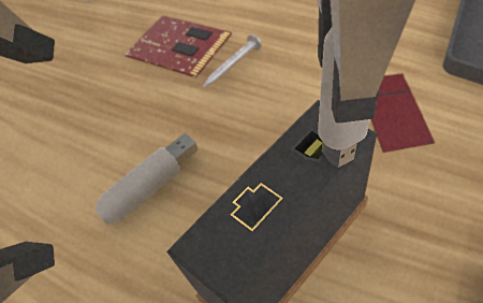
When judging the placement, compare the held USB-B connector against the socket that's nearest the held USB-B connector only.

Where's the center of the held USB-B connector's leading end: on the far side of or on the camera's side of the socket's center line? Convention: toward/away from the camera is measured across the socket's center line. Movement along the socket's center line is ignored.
camera's side
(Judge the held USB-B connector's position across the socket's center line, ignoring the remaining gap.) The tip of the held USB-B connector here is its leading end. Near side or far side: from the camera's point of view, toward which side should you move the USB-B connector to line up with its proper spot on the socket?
Far side
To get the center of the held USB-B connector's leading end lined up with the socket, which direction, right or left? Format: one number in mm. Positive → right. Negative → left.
-8
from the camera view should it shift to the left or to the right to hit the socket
to the left
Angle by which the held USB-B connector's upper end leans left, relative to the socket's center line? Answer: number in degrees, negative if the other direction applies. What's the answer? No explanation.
-2
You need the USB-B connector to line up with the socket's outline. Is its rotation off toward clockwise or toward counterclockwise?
It's off toward clockwise.
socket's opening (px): (313,146)
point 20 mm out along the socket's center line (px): (313,102)
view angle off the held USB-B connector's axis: 33°
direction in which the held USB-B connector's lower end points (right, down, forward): [-0.04, 0.54, 0.84]
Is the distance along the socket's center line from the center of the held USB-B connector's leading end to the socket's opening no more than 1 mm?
yes
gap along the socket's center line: 1 mm
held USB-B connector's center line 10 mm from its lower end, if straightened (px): (341,134)
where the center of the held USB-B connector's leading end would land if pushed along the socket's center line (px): (339,156)
